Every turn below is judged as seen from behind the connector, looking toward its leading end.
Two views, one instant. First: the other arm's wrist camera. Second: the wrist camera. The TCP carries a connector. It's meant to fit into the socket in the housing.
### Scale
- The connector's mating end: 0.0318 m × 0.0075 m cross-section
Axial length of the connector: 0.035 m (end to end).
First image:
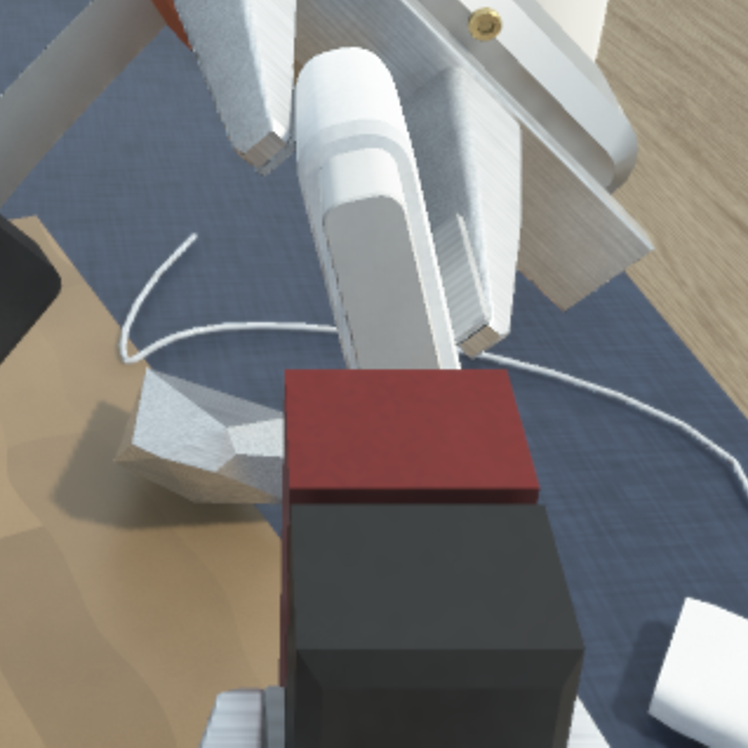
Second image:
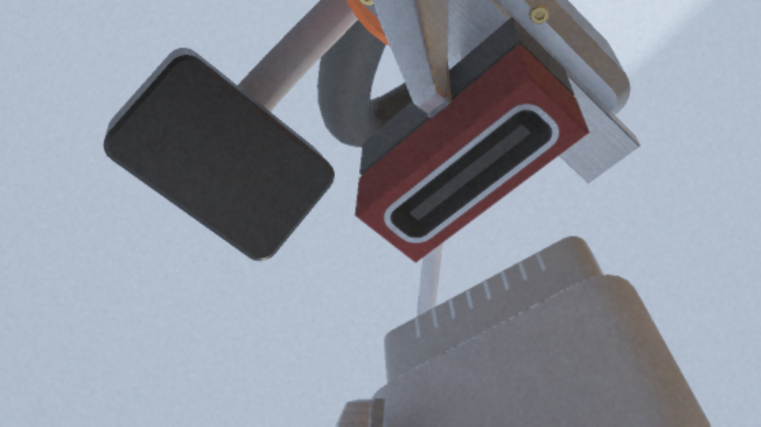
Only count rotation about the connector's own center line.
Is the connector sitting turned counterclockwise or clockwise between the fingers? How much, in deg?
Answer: counterclockwise, 30°

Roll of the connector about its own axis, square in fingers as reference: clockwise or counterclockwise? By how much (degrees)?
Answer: counterclockwise, 30°
